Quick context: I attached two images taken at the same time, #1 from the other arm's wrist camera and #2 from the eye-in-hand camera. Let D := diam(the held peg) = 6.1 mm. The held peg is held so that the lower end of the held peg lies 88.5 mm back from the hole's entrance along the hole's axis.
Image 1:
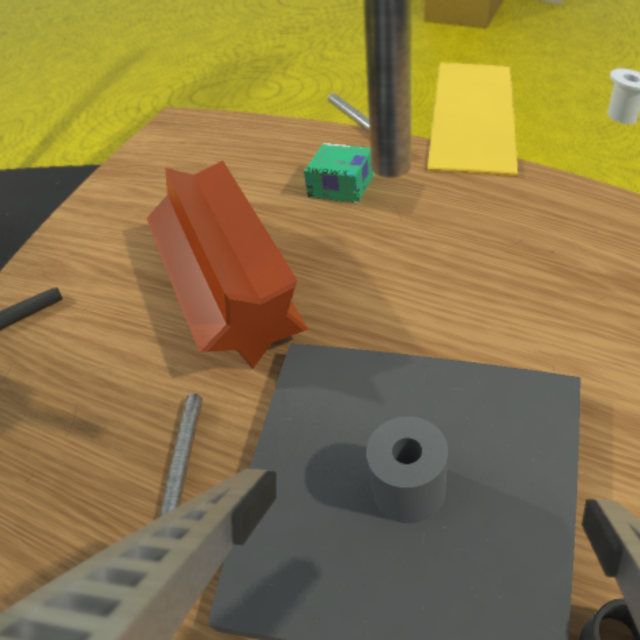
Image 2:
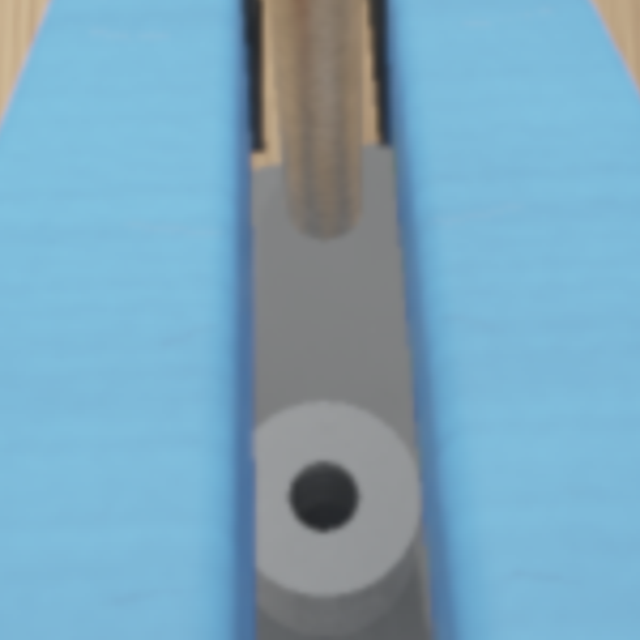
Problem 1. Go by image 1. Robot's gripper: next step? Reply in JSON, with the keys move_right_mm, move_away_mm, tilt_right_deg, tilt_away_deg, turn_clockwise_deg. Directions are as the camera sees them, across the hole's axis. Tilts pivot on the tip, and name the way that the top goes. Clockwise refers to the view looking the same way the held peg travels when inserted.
{"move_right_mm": 0.3, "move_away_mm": 0.7, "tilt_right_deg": -1, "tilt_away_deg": 0, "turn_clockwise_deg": 0}
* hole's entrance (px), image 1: (407, 450)
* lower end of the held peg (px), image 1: (391, 170)
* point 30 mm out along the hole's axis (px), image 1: (403, 385)
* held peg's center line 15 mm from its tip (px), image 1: (389, 85)
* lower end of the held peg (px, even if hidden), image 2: (324, 206)
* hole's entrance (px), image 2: (324, 496)
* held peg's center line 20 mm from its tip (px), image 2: (319, 95)
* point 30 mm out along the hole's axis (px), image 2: (321, 421)
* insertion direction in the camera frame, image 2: [0.02, 0.48, 0.88]
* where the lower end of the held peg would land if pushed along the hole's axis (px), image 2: (330, 496)
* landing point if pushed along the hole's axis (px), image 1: (406, 453)
